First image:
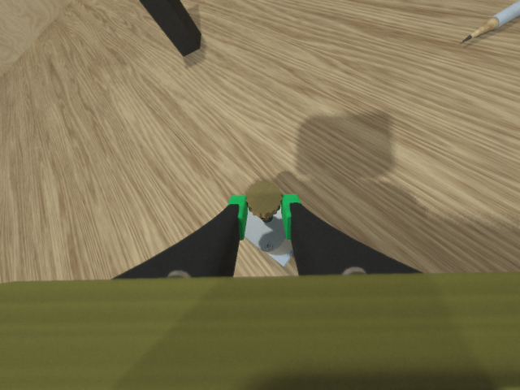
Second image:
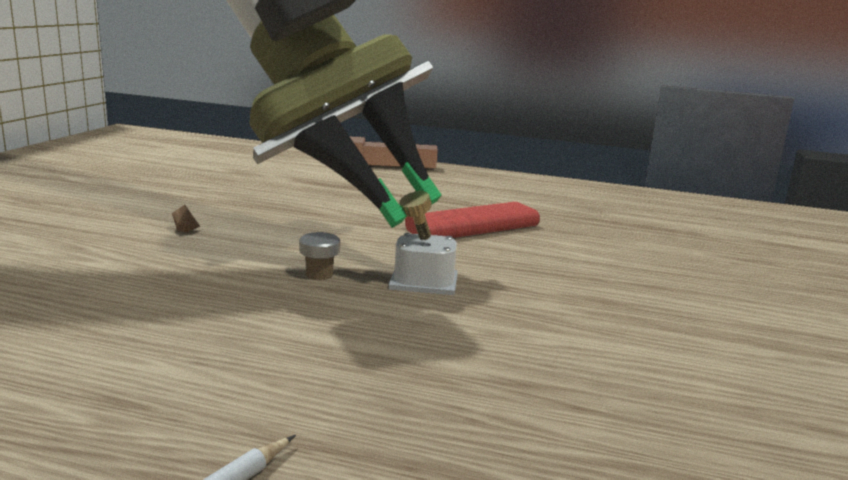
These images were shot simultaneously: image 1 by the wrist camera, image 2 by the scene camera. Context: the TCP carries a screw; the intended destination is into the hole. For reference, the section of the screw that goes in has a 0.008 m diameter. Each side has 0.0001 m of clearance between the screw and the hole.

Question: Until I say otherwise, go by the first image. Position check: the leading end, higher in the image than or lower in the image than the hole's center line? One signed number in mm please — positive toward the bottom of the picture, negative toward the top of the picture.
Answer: 0
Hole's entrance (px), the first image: (267,216)
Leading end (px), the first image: (264,214)
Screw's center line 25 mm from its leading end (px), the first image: (264,199)
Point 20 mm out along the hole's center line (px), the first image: (254,207)
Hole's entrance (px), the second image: (424,244)
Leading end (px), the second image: (425,237)
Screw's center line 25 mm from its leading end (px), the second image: (415,204)
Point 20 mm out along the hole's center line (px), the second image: (426,214)
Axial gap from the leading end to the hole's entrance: 5 mm
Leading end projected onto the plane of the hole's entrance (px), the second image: (424,244)
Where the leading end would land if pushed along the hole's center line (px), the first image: (267,216)
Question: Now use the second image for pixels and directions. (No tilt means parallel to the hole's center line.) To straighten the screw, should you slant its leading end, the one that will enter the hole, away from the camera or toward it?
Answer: toward
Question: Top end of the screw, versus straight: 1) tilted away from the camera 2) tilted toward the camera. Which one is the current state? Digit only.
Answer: 2
